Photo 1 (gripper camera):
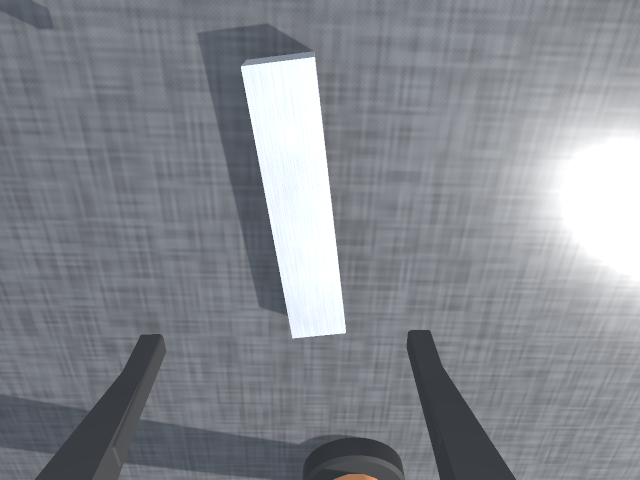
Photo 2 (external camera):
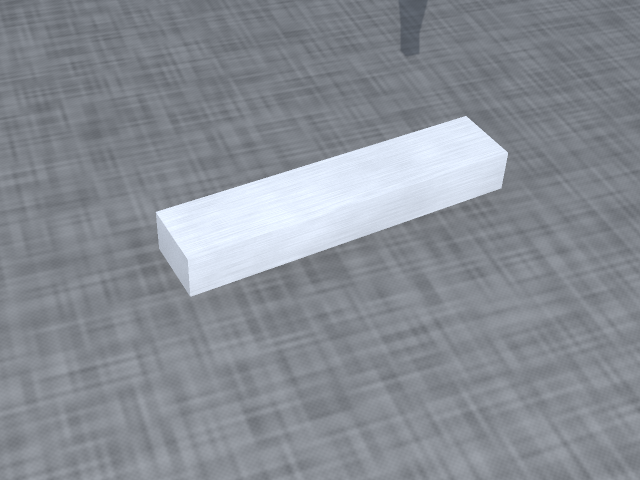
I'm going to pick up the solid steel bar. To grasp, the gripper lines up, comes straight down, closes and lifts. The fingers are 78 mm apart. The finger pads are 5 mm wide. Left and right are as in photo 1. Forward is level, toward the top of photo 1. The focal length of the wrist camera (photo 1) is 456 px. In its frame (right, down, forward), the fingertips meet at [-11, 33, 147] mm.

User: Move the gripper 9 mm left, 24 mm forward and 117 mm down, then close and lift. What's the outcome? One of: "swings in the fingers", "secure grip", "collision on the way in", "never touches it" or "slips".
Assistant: never touches it
